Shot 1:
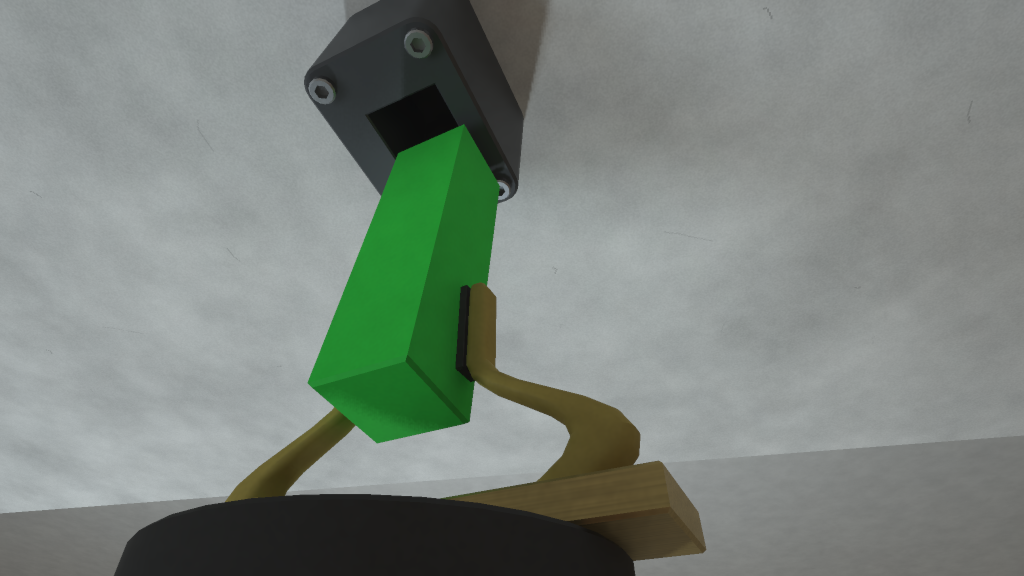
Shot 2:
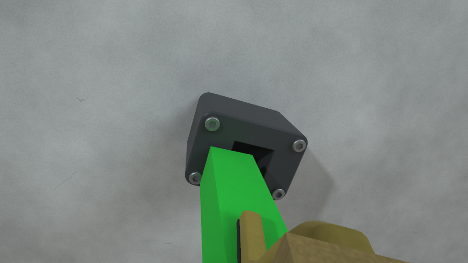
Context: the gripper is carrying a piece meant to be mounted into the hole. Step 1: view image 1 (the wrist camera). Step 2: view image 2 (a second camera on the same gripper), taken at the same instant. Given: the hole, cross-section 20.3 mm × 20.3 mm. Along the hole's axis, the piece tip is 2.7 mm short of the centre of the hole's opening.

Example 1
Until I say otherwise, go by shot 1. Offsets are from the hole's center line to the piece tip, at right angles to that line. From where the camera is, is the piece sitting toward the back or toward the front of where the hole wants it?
back
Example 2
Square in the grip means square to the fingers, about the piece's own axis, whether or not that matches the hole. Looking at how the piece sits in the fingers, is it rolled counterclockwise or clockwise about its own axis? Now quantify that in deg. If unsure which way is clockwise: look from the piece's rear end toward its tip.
0°
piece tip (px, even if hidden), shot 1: (450, 168)
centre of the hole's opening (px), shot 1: (420, 134)
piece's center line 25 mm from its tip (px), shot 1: (435, 224)
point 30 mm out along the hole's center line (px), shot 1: (397, 199)
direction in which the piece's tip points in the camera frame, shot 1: [0.06, -0.69, 0.72]
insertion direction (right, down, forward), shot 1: [0.06, -0.69, 0.72]
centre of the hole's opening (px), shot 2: (248, 164)
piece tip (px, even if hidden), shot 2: (225, 168)
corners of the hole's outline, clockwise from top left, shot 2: (234, 141), (274, 150), (260, 185), (222, 178)
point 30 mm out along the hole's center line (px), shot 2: (263, 203)
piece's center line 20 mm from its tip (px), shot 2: (231, 193)
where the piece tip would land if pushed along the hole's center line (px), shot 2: (225, 166)
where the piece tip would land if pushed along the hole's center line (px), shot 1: (451, 163)
